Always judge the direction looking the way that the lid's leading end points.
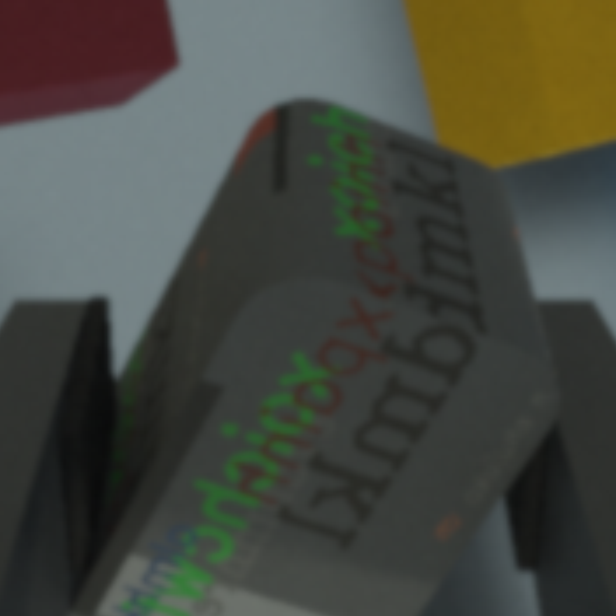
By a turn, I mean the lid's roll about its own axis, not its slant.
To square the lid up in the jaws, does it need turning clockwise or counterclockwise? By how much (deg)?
Counterclockwise, 25 degrees
